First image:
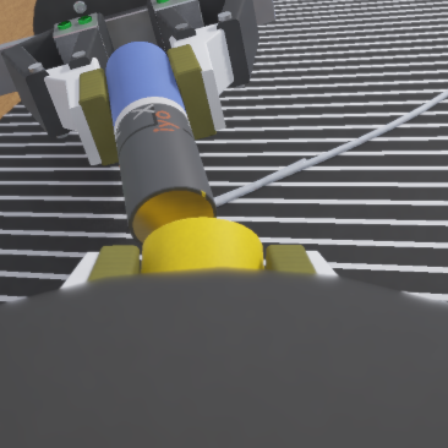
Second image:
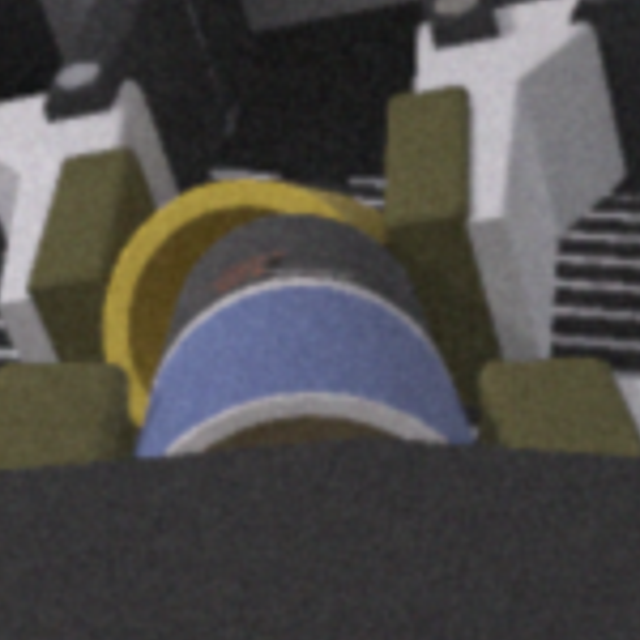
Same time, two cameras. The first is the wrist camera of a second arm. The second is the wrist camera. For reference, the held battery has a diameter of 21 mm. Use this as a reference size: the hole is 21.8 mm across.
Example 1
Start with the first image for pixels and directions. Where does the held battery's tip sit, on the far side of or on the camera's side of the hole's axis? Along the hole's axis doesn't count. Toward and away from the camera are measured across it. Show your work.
The first image: leading end at [173, 221], hole at [202, 249]
The second image: leading end at [297, 335], hole at [244, 327]
Let g be the gap along the axis, d the offset away from the first image's camera, and s the offset to the right in the first image
s ≈ -6.6 mm
In the first image it looks 6.6 mm out along the axis: 0.86 g - 0.51 d - 0.02 s = 6.6
In the second image it looks 1.2 mm across the axis (down is positive): 1.0 d + 0.07 s = 1.2
Solving: g = 8.5 mm, d = 1.7 mm
Final answer: Far side
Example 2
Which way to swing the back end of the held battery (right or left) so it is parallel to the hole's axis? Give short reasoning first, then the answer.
Leading end at [173, 221]
50 mm back along its center line: [146, 103]
If it were straight, that would be at [177, 75]
The difference has a component of 32.2 px left
At about 3.42 px/mm, that's 32.2 / 3.42 = 9.4 mm
Its back end leans asin(9.4 / 50) = 11° that way, so its leading end points right
Final answer: Right
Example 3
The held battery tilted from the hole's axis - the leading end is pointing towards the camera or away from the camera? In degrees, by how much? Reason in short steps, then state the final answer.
Leading end at [173, 221]
50 mm back along its center line: [146, 103]
If it were straight, that would be at [177, 75]
The difference has a component of 24.3 px away from the camera
At about 2.48 px/mm, that's 24.3 / 2.48 = 9.8 mm
Its back end leans asin(9.8 / 50) = 11° that way, so its leading end points towards the camera
Final answer: Towards, 11°
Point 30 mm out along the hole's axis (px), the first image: [201, 146]
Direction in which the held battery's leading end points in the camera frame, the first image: [0.21, 0.61, -0.77]
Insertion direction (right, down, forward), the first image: [0.01, 0.76, -0.65]
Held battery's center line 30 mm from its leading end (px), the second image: [301, 417]
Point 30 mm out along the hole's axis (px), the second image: [147, 337]
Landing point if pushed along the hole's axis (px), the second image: [318, 333]
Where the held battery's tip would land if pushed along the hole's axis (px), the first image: [172, 253]
